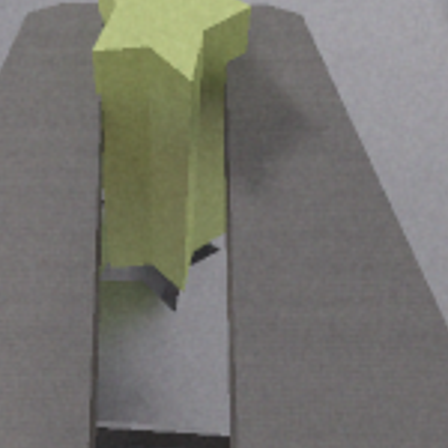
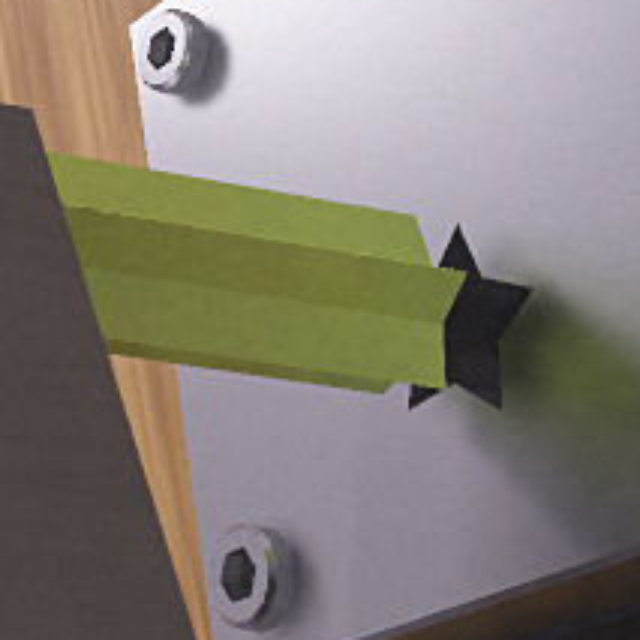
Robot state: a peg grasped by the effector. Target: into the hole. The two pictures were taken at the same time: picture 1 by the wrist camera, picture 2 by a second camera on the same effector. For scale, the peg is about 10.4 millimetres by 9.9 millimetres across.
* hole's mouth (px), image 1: (154, 244)
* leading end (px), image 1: (163, 230)
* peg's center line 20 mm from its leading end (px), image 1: (163, 131)
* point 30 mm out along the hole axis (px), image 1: (256, 120)
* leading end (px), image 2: (414, 311)
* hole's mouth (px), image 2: (455, 325)
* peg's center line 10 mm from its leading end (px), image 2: (254, 286)
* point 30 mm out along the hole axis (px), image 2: (29, 221)
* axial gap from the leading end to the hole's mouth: 3 mm
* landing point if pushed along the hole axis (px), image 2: (454, 321)
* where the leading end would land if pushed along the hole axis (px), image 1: (154, 241)
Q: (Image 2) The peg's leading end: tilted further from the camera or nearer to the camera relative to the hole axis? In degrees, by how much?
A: 14 degrees nearer
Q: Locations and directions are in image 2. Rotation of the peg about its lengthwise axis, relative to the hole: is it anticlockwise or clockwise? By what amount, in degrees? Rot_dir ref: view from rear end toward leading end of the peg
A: 0 degrees
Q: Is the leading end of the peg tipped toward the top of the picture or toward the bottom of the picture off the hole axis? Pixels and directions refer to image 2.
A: up
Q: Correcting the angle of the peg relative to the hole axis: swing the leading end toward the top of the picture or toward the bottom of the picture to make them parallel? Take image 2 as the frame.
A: down
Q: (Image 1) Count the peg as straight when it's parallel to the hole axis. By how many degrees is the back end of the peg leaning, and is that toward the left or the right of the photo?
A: 14°, toward the left.
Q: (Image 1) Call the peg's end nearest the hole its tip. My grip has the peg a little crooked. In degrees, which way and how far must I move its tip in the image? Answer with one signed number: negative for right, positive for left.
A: 14°
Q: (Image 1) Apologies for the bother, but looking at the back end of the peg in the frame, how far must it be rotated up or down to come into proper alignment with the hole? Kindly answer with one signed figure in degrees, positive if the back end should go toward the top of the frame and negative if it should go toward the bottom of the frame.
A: -4°
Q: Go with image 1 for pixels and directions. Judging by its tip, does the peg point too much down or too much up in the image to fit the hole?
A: down
